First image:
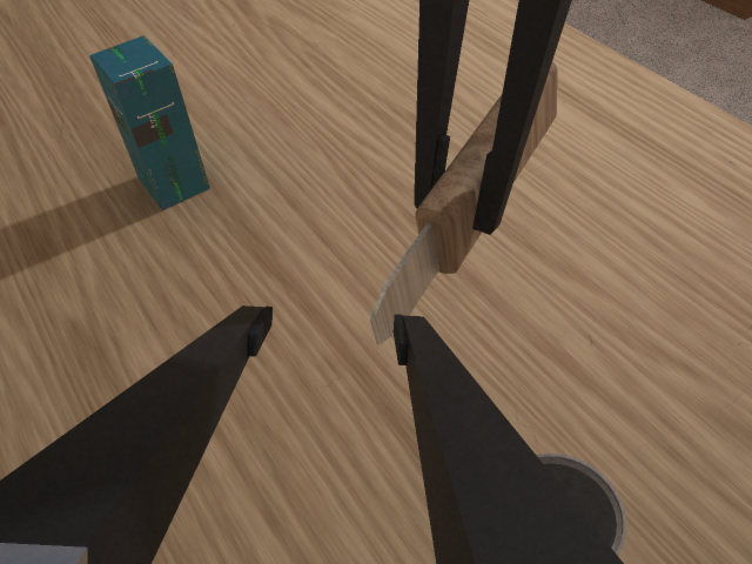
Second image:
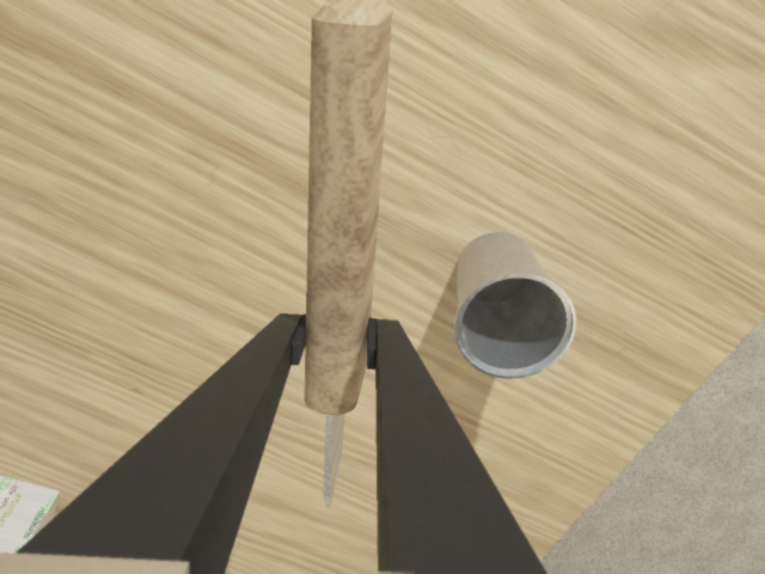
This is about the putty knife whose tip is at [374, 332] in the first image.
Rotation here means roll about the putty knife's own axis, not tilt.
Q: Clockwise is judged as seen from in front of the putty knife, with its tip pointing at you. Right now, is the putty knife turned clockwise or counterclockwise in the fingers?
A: counterclockwise
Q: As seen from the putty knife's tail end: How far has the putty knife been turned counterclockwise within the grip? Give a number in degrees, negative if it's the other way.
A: -7
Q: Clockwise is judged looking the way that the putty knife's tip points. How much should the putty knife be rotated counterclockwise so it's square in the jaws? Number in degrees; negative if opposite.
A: 7
